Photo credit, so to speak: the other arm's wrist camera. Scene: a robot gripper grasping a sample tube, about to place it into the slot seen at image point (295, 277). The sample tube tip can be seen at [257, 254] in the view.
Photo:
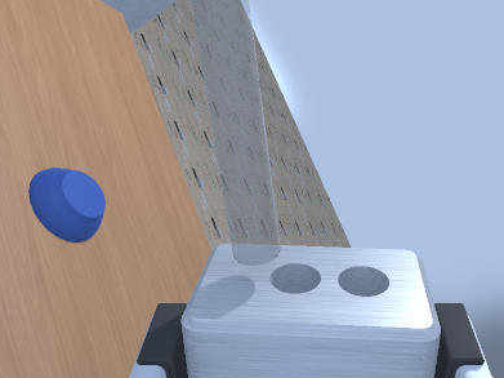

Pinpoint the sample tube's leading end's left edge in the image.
[236, 257]

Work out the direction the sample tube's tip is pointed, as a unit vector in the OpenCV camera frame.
[0.09, 0.94, 0.34]

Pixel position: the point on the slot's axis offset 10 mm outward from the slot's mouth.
[295, 241]

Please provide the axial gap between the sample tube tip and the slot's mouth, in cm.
0.54 cm

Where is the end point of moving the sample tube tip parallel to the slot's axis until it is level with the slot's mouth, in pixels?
[258, 274]

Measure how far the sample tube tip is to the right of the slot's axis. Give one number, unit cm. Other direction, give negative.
-0.87

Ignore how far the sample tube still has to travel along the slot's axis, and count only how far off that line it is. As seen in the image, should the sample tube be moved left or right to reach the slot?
Right

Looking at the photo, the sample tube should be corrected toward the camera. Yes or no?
Yes

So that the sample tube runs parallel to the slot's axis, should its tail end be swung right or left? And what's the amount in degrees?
right, 5°

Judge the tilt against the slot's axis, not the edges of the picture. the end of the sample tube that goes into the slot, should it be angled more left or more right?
left

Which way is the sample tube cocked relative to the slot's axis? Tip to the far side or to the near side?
near side

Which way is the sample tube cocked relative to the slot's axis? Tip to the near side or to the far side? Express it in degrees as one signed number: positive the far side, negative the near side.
-5
